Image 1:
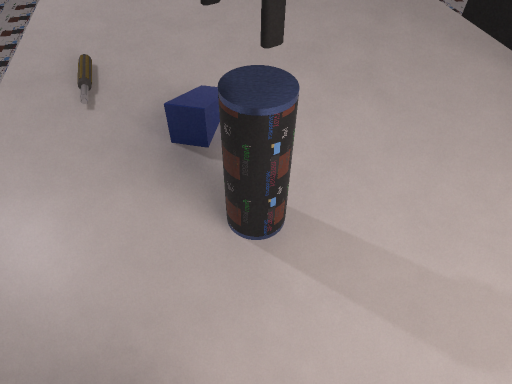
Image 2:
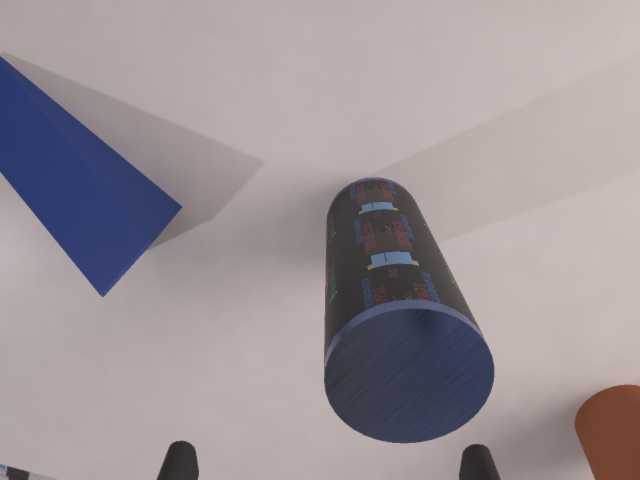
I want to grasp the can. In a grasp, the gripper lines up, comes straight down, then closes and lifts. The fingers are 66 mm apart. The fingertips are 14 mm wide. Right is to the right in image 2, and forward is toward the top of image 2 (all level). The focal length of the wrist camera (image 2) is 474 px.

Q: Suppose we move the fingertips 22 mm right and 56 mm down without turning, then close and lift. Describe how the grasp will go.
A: It's held firmly, and lifts cleanly.

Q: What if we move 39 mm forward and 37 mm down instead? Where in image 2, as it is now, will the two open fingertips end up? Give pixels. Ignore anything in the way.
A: [216, 255] and [443, 256]

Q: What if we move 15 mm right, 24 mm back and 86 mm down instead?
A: [288, 337] and [438, 338]

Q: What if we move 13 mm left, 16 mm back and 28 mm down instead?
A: [185, 422] and [390, 424]

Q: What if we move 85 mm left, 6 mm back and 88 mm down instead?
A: [55, 297] and [207, 298]

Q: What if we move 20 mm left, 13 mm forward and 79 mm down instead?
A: [195, 269] and [362, 269]

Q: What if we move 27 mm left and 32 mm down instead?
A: [139, 373] and [348, 375]

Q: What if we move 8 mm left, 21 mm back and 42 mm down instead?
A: [210, 404] and [398, 406]
